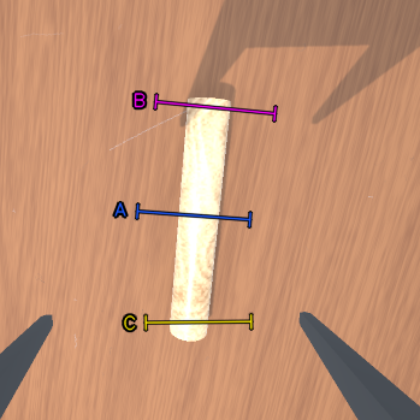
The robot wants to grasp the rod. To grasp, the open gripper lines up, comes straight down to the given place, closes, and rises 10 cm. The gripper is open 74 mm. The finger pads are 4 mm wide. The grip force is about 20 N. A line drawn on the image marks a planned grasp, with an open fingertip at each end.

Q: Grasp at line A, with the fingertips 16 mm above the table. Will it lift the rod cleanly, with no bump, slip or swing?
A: Yes
